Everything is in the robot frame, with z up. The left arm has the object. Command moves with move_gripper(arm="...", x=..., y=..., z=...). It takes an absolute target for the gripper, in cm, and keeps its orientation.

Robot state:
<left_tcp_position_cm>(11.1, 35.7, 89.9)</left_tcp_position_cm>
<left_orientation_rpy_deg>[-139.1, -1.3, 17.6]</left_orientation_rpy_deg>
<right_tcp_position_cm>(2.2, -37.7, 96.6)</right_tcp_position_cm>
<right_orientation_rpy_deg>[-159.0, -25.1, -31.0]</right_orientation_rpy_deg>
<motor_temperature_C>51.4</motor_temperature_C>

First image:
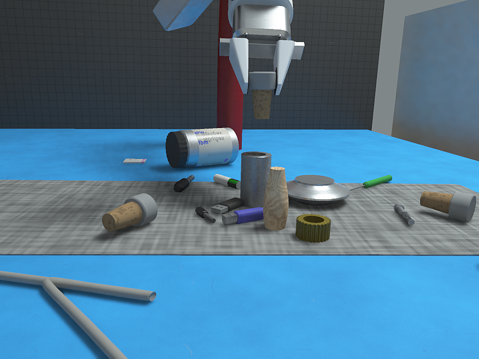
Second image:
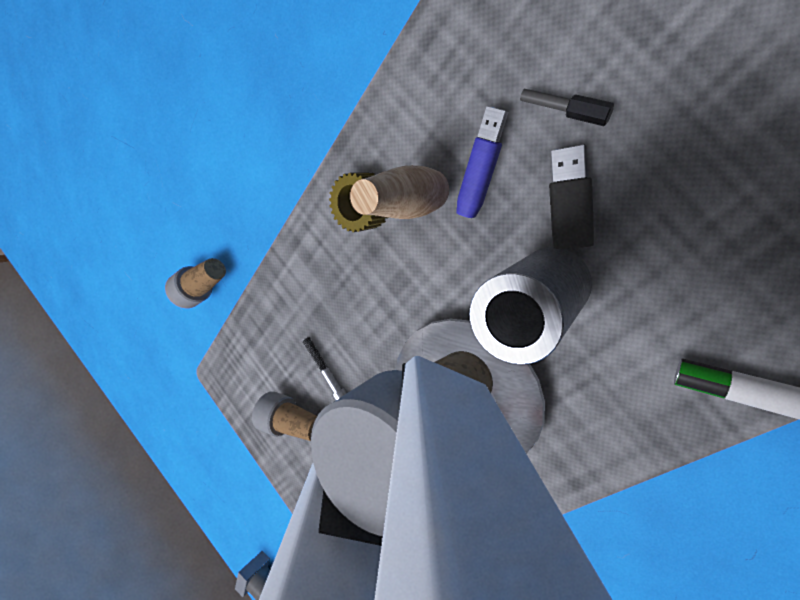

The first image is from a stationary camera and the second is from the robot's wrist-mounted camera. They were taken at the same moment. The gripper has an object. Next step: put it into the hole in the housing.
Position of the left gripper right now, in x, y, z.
(11.1, 35.7, 89.9)
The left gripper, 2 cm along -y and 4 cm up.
move_gripper(arm="left", x=11.1, y=33.7, z=93.9)
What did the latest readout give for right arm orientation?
[-159.0, -25.1, -31.0]
